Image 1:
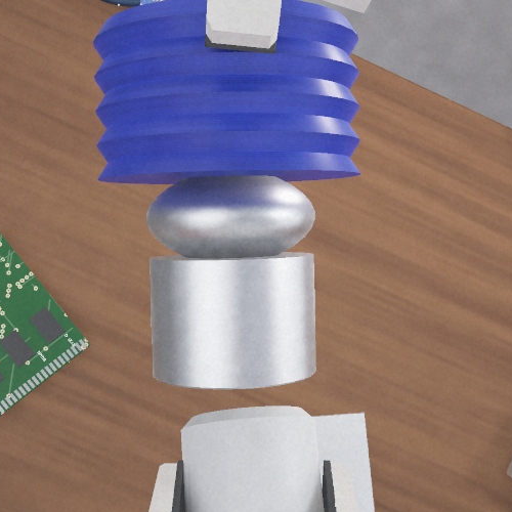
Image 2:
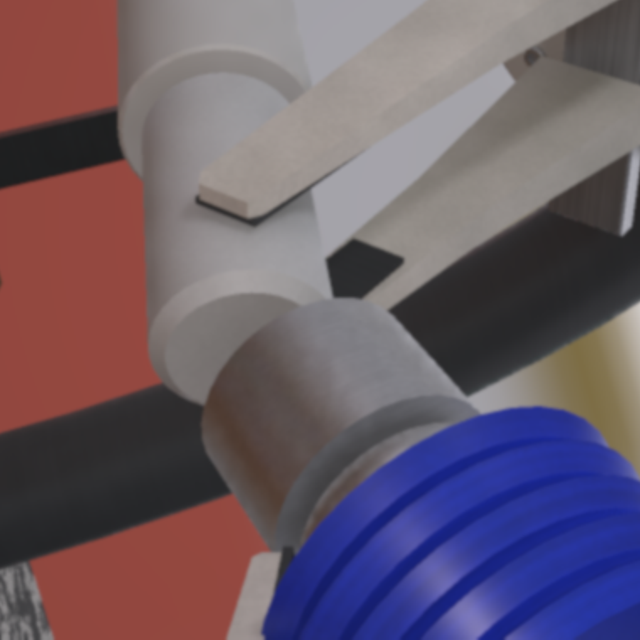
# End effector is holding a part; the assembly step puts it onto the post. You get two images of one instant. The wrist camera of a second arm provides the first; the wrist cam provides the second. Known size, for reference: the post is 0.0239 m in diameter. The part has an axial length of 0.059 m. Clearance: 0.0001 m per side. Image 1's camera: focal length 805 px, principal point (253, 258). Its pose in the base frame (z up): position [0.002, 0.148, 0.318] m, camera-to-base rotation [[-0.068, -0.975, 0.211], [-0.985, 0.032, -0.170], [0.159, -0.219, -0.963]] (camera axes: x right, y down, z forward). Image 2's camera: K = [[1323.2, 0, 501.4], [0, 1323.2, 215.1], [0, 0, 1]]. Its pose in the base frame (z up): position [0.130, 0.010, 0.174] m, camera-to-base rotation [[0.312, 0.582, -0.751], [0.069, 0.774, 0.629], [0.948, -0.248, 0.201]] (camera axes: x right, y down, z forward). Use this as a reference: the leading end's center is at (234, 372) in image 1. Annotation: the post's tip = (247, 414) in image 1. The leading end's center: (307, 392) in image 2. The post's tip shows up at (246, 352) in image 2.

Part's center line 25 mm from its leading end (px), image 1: (231, 228)
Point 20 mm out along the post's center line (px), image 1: (238, 305)
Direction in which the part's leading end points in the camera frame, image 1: [0.02, 1.00, 0.05]
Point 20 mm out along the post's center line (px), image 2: (259, 472)
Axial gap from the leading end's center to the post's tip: 7 mm
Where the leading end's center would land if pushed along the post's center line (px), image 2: (302, 356)
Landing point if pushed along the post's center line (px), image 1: (237, 410)
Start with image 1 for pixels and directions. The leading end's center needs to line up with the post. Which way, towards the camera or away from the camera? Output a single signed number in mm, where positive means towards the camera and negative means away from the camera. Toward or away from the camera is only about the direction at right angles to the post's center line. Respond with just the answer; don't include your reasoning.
-7
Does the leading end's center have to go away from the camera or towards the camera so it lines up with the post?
Away
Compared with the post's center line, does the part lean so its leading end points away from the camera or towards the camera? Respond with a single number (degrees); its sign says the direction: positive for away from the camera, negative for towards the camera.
20.2
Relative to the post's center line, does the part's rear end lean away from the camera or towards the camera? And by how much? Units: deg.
20.2° towards
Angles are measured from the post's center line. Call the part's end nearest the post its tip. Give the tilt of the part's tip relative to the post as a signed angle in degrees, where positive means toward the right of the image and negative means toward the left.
-3.0°
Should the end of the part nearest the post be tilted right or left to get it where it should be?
right
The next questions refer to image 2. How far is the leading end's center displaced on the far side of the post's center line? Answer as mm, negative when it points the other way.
2
